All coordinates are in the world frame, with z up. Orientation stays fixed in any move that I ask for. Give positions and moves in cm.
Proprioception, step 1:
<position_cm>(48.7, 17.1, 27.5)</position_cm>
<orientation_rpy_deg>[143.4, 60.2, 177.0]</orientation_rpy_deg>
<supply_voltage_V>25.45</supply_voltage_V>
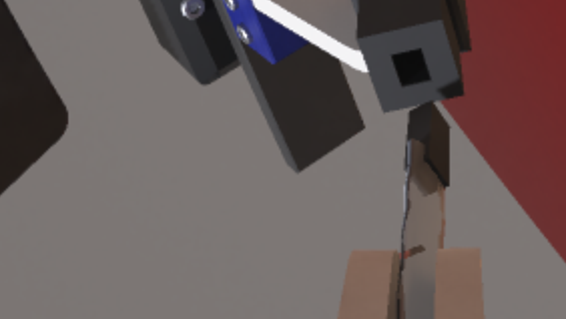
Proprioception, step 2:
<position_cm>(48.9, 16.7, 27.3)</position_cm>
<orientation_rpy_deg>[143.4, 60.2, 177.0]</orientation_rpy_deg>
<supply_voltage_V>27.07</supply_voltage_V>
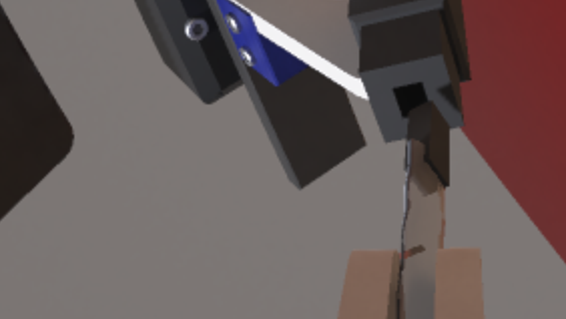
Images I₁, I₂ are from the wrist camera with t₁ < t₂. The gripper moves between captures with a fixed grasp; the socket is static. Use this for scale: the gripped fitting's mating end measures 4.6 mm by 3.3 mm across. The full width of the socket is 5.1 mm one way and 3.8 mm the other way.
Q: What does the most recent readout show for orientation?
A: [143.4, 60.2, 177.0]
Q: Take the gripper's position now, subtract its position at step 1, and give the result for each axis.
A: (0.2, -0.4, -0.2)
